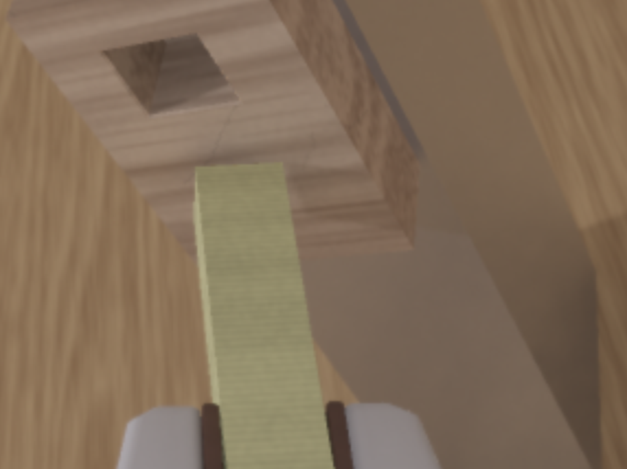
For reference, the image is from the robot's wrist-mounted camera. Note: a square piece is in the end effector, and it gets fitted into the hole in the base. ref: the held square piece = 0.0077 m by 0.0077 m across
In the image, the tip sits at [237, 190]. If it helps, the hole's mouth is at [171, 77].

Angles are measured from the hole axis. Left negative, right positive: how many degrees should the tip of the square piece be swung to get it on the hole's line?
14°
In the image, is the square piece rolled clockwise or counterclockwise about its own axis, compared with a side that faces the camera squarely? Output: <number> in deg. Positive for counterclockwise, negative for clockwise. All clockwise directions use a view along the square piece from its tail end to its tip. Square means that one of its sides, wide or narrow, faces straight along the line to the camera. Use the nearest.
-7
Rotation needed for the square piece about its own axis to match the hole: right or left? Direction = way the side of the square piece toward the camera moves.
Left
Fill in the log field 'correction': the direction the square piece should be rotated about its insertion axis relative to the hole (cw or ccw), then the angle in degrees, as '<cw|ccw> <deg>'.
ccw 26
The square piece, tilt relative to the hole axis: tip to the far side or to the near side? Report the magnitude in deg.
6° to the far side
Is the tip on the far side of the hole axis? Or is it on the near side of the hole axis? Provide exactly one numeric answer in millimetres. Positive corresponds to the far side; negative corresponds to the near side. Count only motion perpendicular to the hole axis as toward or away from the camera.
12.4
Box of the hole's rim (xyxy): [102, 35, 239, 117]
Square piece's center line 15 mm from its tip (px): [256, 333]
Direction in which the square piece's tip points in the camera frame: [-0.05, -0.70, 0.71]
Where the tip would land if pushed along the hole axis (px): [239, 178]
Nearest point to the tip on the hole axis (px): [168, 90]
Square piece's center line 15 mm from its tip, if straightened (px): [210, 339]
